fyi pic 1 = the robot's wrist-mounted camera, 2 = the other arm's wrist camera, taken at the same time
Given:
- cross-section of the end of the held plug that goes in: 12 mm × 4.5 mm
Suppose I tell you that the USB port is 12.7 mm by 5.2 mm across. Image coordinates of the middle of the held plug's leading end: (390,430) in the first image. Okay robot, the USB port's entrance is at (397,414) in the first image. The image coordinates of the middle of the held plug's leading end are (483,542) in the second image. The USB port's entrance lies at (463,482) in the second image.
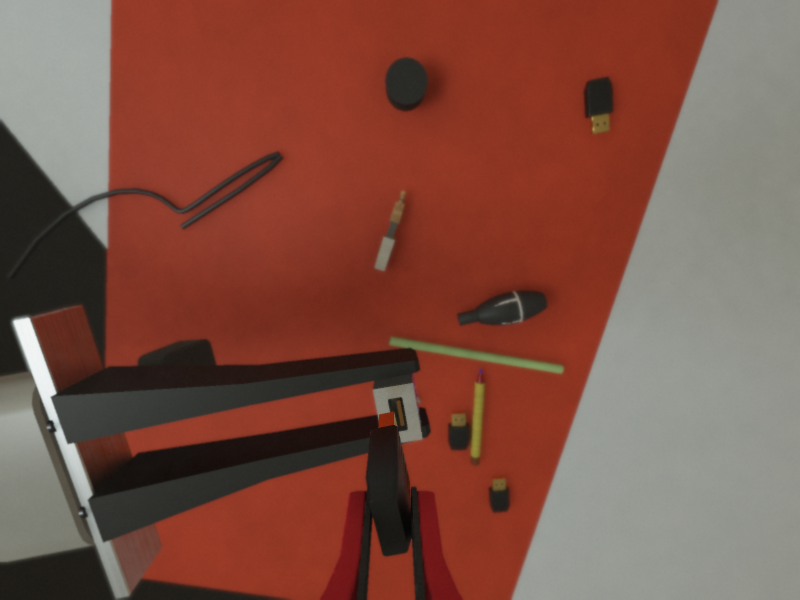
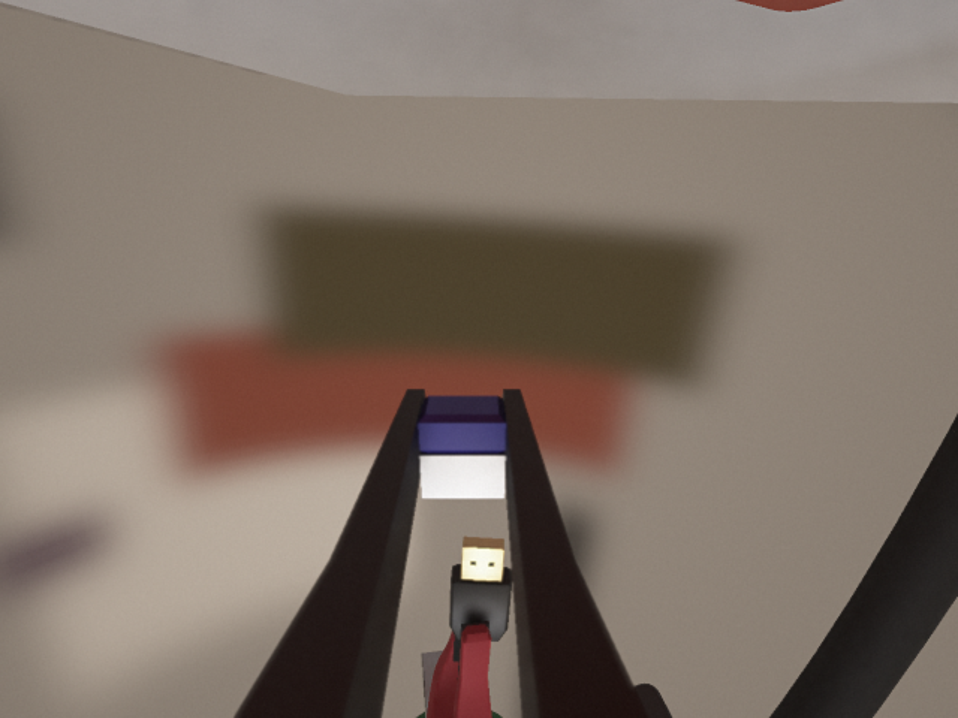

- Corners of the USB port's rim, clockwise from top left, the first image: (387,399), (402,396), (408,430), (393,432)
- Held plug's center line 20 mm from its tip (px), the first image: (390,475)
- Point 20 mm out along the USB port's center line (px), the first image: (398,446)
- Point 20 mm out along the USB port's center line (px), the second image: (464,539)
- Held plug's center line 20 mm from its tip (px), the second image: (480,594)
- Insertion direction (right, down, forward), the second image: [0.00, -0.93, -0.37]
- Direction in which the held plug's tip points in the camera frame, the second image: [0.05, -0.93, -0.37]
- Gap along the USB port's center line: 20 mm
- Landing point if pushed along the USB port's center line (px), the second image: (483,485)
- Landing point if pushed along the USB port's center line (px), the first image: (391,400)
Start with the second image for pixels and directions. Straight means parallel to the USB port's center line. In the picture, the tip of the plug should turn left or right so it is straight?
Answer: left
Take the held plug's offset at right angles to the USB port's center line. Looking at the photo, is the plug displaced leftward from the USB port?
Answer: No
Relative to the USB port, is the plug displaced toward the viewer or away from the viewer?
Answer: Toward the viewer
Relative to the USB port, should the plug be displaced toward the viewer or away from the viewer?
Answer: Away from the viewer
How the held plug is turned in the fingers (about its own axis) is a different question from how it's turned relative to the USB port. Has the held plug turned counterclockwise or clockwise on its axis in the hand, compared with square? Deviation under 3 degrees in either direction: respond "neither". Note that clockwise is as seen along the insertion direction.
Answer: Counterclockwise
